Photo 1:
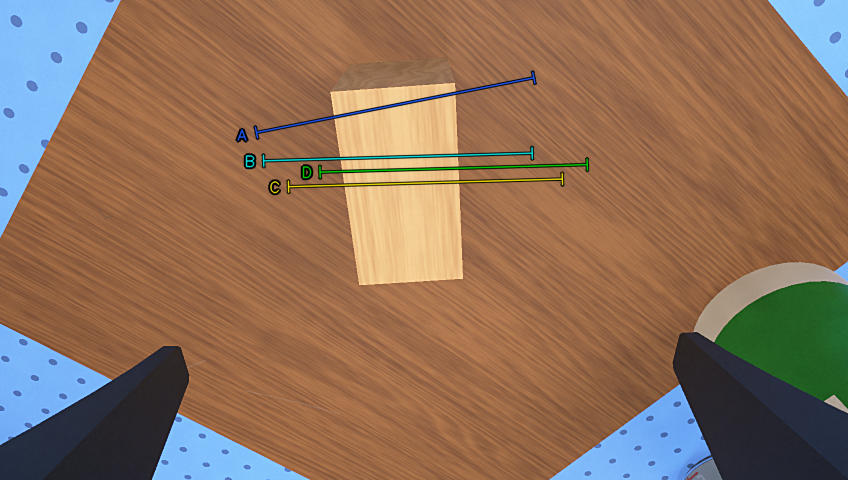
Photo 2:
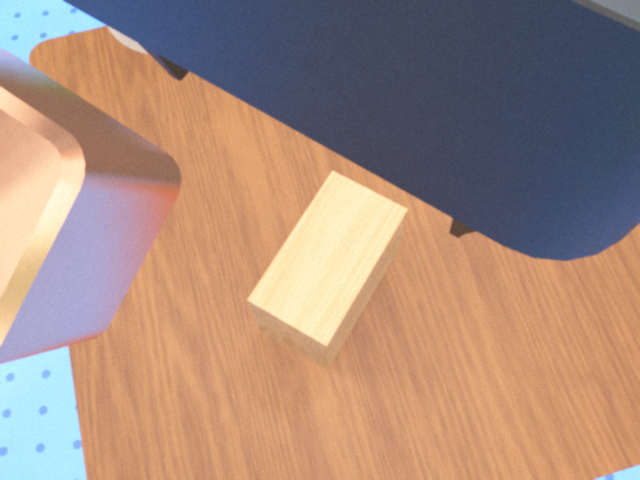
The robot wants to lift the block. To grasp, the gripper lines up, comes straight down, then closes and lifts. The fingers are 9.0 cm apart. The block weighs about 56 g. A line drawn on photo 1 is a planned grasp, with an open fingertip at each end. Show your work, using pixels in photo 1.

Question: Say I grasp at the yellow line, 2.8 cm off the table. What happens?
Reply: Open fingertips: (288, 186) and (562, 179)
Way in: clear.
The fingers overlap it by 1.8 cm from their tips.
Width at the pads: 3.3 cm
Once gripped, the pads press on it head-on.
Weight: about 56 g
Center of mass: (404, 167), 0.4 cm horizontally from the middle of where it's gripped
The pads can hold that.
Answer: It's held firmly, and lifts cleanly.
